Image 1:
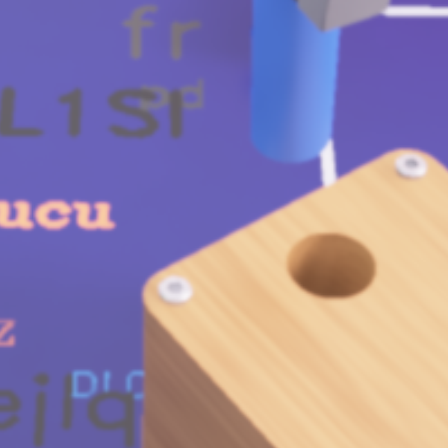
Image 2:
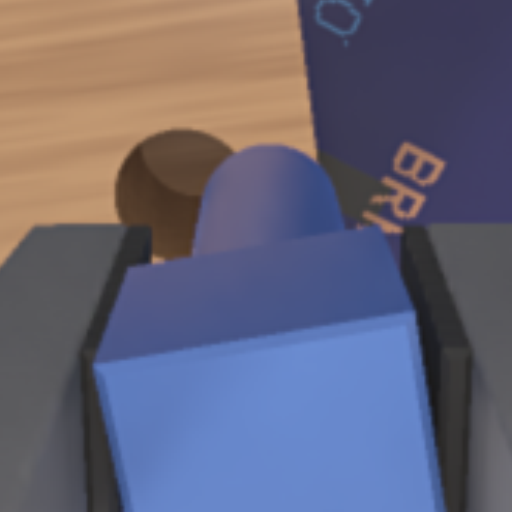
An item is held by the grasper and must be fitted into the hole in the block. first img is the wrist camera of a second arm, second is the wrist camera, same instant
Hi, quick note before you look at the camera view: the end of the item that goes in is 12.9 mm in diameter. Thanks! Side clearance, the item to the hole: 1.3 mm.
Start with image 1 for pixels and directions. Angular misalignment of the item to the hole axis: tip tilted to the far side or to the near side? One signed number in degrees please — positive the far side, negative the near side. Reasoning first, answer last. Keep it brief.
If it were straight, the item would be seen about 48° from end-on
It's seen about 47° from end-on
Its tail end leans 48 - 47 = 1° to the near side, so its tip points to the far side
Answer: 1
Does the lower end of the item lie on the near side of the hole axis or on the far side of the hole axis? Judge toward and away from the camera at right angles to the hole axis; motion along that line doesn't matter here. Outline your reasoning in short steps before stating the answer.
Image 1: tip at (290, 137), hole at (331, 265)
Image 2: tip at (269, 209), hole at (183, 196)
Let g be the gap along the axis, d the offset away from image 1's camera, and s the offset to the right in image 1
s ≈ -9.5 mm
In image 1 it looks 19.3 mm out along the axis: 0.68 g + 0.73 d + 0.02 s = 19.3
In image 2 it looks 8.2 mm across the axis (right is positive): 0.93 d - 0.36 s = 8.2
Solving: g = 23.1 mm, d = 5.1 mm
Answer: far side
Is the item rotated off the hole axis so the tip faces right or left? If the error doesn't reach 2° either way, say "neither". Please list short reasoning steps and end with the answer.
Tip at (290, 137)
20 mm back along its center line: (295, 38)
If it were straight, that would be at (301, 37)
The difference has a component of 6.1 px left
At about 6.65 px/mm, that's 6.1 / 6.65 = 0.9 mm
Its tail end leans asin(0.9 / 20) = 3° that way, so its tip points right
Answer: right
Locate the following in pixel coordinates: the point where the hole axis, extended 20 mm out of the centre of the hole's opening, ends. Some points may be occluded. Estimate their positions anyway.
(344, 180)
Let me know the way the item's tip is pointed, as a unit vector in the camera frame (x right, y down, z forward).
[0.02, 0.58, 0.81]
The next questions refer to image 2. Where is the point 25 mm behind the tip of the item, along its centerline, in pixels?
(272, 276)
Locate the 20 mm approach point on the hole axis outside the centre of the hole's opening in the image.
(170, 246)
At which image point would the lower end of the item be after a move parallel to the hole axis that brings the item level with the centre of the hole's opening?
(270, 156)
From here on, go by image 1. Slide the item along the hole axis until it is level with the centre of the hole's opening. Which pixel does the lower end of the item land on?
(279, 236)
